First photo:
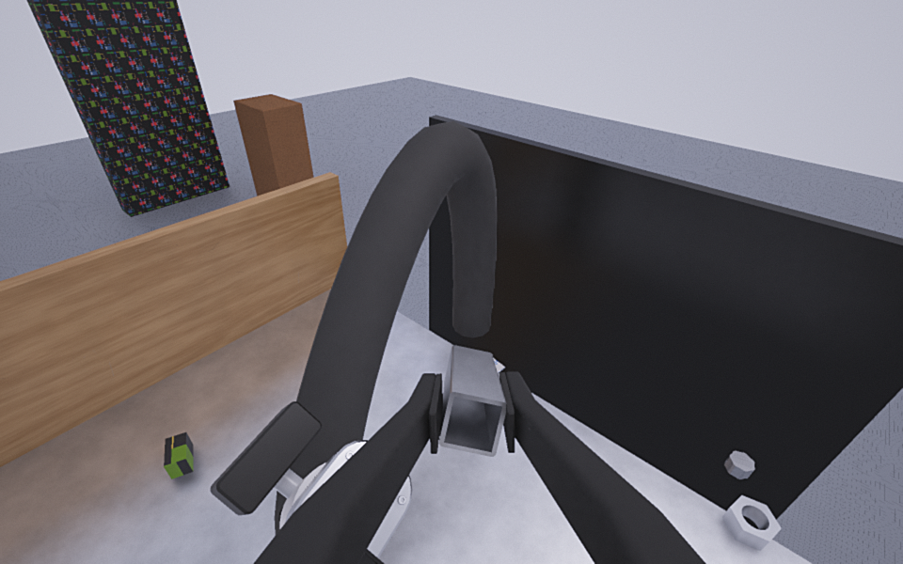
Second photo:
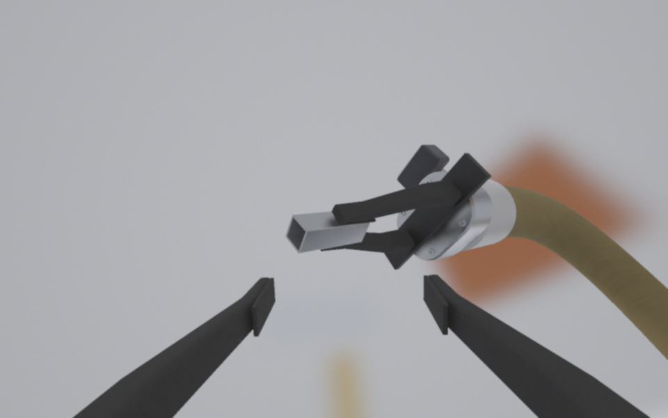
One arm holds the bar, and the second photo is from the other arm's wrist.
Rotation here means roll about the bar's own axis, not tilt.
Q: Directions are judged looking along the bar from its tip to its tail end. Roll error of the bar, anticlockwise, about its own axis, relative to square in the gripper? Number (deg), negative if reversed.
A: 14
